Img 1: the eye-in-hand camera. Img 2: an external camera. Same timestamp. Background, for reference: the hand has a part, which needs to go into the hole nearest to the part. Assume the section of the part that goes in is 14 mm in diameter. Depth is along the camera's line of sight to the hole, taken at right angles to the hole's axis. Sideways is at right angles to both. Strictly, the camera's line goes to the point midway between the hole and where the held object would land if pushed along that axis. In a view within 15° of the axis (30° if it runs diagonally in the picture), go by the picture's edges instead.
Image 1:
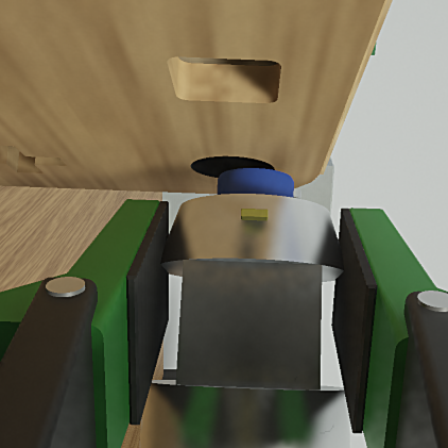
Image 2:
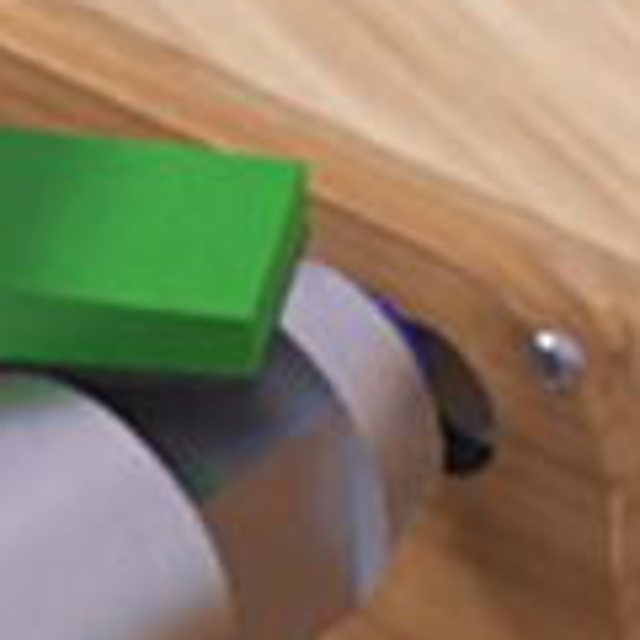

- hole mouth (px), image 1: (232, 168)
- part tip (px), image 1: (255, 178)
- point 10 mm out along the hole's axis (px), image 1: (230, 220)
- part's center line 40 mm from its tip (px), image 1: (247, 404)
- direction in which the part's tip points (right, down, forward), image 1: [0.04, -0.97, 0.23]
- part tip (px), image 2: (374, 355)
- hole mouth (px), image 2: (429, 397)
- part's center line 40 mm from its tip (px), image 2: (58, 574)
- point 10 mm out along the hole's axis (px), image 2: (353, 450)
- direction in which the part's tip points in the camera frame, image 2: [0.68, -0.45, 0.58]
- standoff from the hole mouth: 2.7 mm
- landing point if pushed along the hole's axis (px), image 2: (395, 341)
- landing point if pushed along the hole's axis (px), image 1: (256, 163)
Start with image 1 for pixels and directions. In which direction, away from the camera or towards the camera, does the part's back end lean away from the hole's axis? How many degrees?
0°
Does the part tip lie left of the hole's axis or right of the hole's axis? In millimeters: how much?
right, 4.4 mm
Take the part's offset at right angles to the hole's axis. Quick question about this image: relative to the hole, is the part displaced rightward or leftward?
It's displaced rightward.
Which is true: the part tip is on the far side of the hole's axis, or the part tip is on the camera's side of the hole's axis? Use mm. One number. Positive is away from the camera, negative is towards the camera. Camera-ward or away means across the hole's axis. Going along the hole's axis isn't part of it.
-3.8
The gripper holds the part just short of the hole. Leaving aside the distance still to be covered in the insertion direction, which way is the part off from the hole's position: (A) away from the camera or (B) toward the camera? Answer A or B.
B
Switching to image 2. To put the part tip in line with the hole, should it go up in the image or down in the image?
down
